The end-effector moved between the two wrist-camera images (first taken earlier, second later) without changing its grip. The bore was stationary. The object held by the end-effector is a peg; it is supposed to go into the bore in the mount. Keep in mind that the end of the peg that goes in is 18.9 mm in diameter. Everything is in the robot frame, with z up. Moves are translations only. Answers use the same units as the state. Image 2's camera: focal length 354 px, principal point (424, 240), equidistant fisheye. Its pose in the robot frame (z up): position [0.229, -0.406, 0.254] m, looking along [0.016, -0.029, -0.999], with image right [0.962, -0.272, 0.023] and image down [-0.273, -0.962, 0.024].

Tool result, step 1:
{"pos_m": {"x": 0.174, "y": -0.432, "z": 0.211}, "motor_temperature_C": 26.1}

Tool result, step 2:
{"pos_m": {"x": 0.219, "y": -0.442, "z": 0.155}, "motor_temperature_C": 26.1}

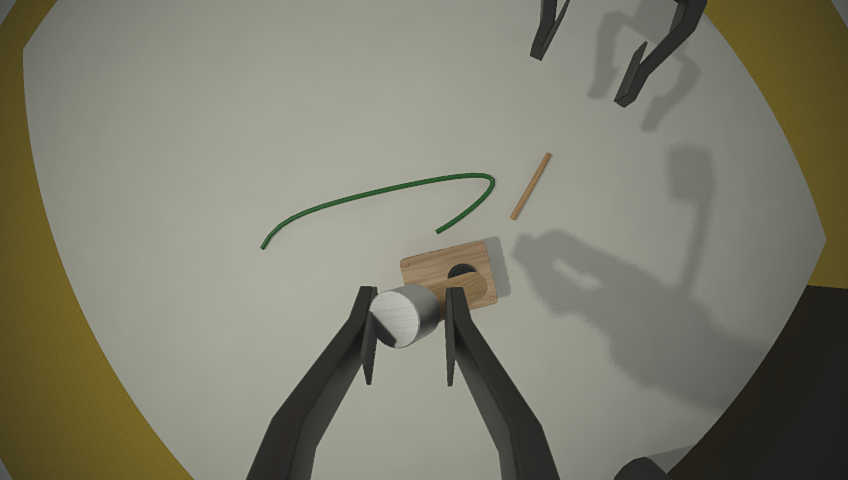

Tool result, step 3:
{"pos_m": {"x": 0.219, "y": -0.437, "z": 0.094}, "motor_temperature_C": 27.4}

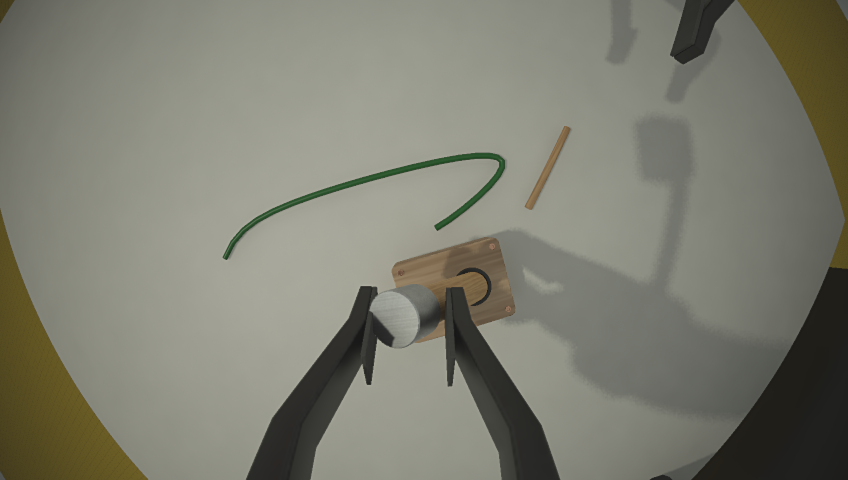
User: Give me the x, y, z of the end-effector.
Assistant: {"x": 0.219, "y": -0.437, "z": 0.094}

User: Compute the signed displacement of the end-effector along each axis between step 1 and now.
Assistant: {"x": 0.045, "y": -0.005, "z": -0.117}
